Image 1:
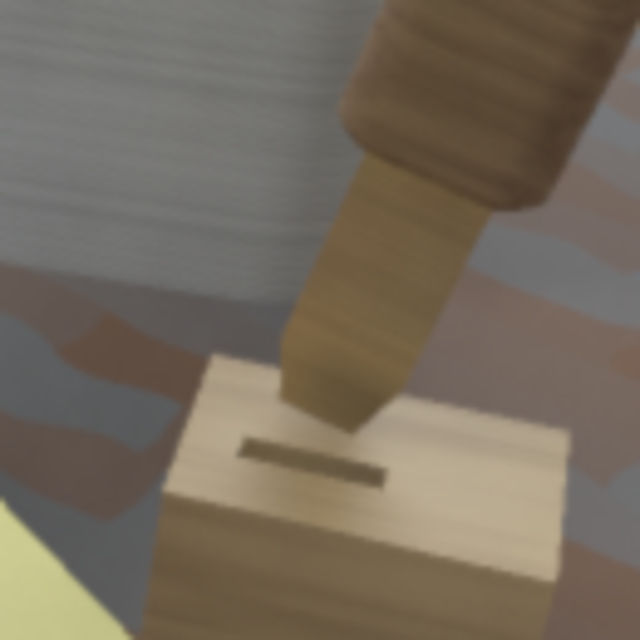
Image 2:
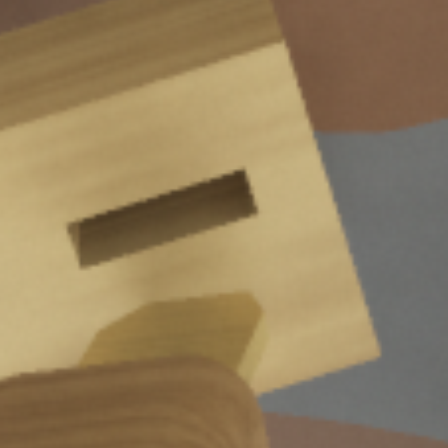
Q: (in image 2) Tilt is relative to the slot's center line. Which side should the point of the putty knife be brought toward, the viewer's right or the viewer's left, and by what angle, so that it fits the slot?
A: The viewer's left, 12°
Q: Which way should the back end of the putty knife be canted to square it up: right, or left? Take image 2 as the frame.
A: It should be canted right.
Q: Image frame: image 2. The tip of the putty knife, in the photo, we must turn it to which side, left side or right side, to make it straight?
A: left
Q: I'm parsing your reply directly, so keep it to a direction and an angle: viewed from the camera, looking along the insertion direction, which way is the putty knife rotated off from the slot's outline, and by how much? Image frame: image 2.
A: clockwise 7°
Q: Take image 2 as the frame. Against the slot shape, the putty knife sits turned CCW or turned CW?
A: CW
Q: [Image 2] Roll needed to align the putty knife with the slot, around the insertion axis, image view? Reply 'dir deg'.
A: ccw 7
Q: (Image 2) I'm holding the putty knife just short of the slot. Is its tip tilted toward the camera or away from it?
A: Away from the camera.
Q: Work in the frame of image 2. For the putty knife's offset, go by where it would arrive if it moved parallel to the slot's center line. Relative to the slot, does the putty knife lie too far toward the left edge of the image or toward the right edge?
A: It lies too far toward the right edge.
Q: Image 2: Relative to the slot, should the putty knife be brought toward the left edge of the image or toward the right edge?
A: It should be brought toward the left edge.
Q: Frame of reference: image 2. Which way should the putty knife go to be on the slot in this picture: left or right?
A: left
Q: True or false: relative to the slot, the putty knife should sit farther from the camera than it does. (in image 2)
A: False
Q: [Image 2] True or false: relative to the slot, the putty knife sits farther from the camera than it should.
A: True
